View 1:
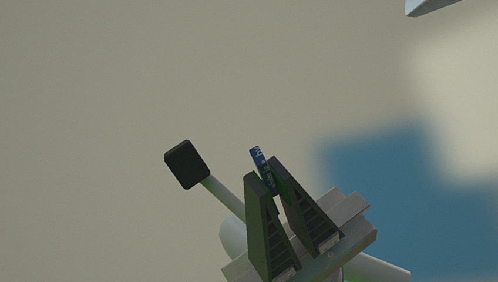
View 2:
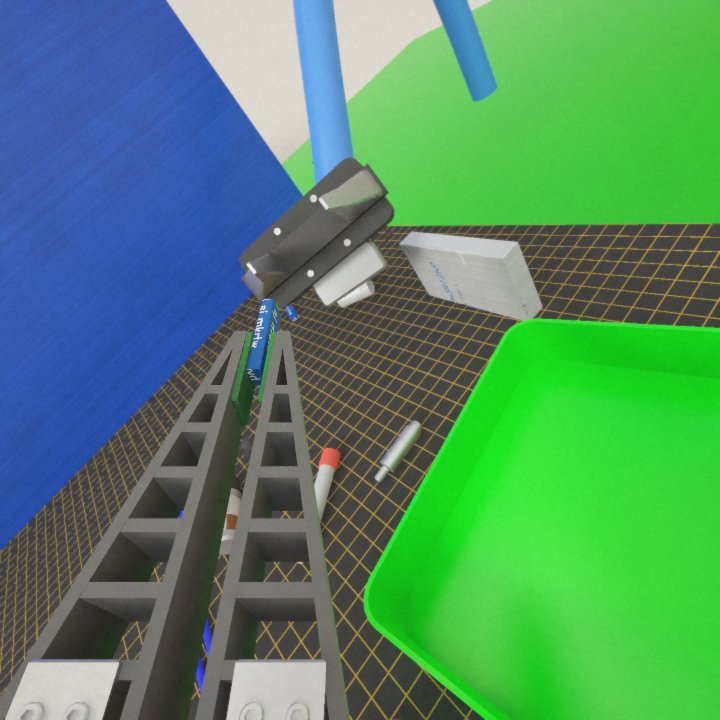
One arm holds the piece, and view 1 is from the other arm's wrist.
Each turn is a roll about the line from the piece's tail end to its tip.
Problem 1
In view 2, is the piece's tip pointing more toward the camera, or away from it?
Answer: away
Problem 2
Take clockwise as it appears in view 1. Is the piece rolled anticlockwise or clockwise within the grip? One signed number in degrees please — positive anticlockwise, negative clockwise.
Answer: -9
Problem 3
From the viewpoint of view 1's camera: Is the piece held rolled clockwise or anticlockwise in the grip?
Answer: clockwise
